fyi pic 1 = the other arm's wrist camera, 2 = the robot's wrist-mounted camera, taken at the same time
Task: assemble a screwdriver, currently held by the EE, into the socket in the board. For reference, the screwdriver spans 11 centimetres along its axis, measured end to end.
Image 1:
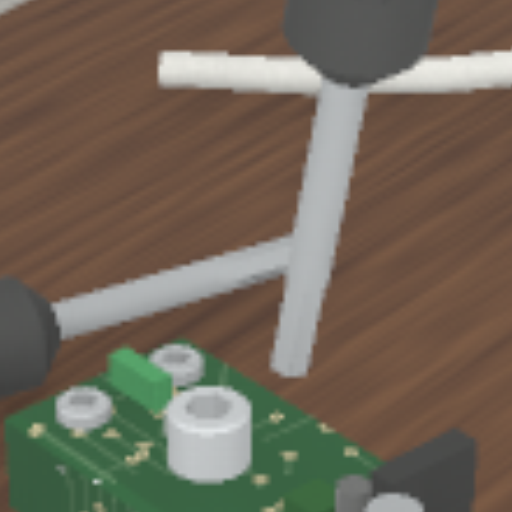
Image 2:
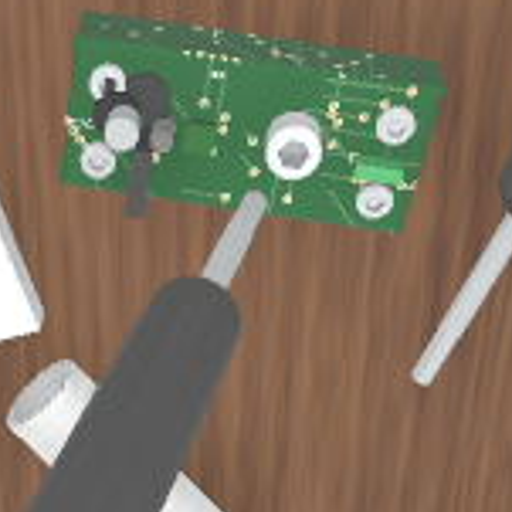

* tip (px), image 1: (289, 366)
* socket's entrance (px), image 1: (208, 406)
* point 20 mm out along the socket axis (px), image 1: (206, 209)
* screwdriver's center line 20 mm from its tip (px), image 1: (325, 185)
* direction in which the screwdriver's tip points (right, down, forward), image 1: [-0.09, 0.62, 0.78]
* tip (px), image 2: (254, 202)
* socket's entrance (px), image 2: (293, 154)
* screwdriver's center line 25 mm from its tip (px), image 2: (213, 282)
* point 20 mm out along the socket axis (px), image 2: (294, 220)
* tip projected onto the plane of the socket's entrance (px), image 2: (255, 190)
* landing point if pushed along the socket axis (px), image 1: (289, 402)

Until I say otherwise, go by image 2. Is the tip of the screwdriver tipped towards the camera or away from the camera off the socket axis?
away

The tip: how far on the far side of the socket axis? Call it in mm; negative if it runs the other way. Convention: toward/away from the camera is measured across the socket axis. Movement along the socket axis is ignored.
5.0

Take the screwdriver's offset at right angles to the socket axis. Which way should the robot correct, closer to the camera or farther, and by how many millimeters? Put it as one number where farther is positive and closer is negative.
-5.0 mm

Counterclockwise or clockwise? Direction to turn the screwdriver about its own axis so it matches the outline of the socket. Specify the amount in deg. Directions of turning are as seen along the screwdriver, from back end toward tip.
Unclear from this view: probably between 30 degrees clockwise and 1 degree counterclockwise. I'd look again from closer, or from another side.

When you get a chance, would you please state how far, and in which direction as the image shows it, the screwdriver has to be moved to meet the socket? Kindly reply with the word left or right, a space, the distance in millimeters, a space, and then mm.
right 5.4 mm
